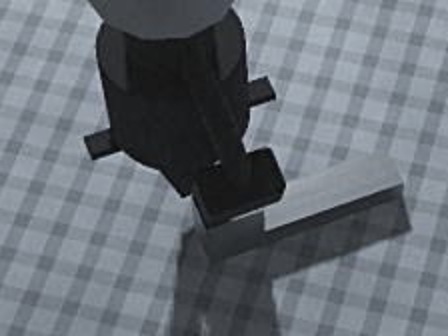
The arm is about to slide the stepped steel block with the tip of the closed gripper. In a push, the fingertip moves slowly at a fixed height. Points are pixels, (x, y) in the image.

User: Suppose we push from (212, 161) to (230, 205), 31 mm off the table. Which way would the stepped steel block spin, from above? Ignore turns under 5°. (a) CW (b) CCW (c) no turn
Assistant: b

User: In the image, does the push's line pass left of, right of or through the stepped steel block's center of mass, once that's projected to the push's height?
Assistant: Left of it

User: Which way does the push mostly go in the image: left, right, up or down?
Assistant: down
